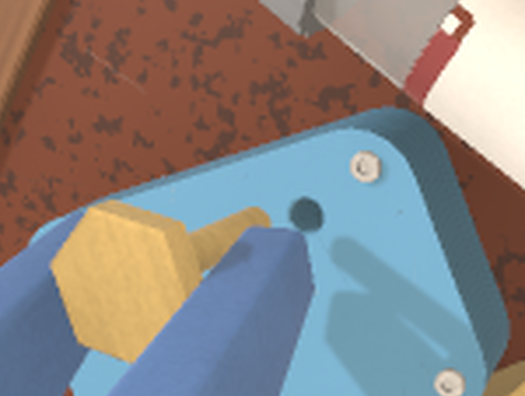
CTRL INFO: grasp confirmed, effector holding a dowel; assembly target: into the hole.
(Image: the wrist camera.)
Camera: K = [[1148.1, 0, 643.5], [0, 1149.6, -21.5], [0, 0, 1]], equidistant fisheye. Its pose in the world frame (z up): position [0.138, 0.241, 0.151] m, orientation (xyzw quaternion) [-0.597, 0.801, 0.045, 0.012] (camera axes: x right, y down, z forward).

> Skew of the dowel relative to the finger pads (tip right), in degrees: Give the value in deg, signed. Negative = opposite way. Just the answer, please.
3

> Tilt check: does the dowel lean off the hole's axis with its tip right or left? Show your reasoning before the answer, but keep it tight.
Tip at (257, 223)
30 mm back along its center line: (129, 284)
If it were straight, that would be at (139, 301)
The difference has a component of 9.1 px left
At about 8.81 px/mm, that's 9.1 / 8.81 = 1.0 mm
Its back end leans asin(1.0 / 30) = 2° that way, so its tip points right
Final answer: Right

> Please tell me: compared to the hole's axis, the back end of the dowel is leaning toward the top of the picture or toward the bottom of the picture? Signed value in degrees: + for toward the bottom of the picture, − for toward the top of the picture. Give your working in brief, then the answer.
Tip at (257, 223)
30 mm back along its center line: (129, 284)
If it were straight, that would be at (139, 301)
The difference has a component of 16.1 px toward the top of the picture
At about 9.78 px/mm, that's 16.1 / 9.78 = 1.6 mm
Its back end leans asin(1.6 / 30) = 3° that way, so its tip points toward the bottom of the picture
Final answer: -3

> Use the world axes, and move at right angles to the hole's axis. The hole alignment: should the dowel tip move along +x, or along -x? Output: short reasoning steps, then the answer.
Move right ≈ 2.6 mm, along [-0.29, -0.96, 0.00]
Move toward the bottom of the picture ≈ 1.5 mm, along [-0.96, 0.29, 0.00]
x: 2.6 × -0.29 + 1.5 × -0.96 = -2.2 mm
Final answer: -x

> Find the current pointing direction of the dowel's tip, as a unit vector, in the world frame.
[-0.06, -0.02, -1.00]

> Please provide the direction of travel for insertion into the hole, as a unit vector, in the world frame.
[0.00, 0.00, -1.00]

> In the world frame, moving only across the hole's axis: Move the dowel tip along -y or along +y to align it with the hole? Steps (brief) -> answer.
Move right ≈ 2.6 mm, along [-0.29, -0.96, 0.00]
Move toward the bottom of the picture ≈ 1.5 mm, along [-0.96, 0.29, 0.00]
y: 2.6 × -0.96 + 1.5 × 0.29 = -2.1 mm
Final answer: -y

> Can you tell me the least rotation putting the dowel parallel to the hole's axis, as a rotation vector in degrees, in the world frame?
[1, -4, 0]

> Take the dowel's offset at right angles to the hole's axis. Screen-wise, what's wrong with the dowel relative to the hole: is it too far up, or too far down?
It's too far up on the screen.

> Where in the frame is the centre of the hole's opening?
(306, 216)

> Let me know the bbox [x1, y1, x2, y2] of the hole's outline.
[289, 199, 323, 234]

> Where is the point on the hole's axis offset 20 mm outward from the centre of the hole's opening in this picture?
(244, 261)

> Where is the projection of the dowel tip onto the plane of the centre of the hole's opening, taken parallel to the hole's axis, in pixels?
(287, 204)
